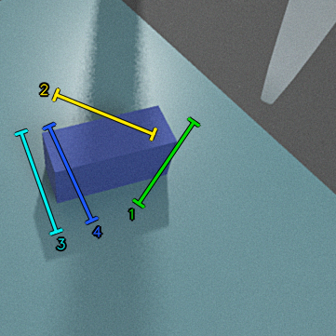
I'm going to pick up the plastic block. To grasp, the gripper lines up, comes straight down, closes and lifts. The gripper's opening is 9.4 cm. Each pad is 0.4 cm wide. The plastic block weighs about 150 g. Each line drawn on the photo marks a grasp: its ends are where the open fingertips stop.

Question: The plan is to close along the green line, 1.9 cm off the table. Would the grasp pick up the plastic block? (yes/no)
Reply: no
